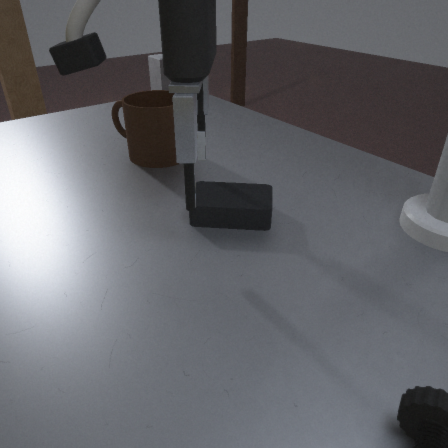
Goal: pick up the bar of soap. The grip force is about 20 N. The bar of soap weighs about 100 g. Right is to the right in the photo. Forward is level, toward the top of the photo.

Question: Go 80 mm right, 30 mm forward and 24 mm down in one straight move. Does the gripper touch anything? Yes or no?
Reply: Yes
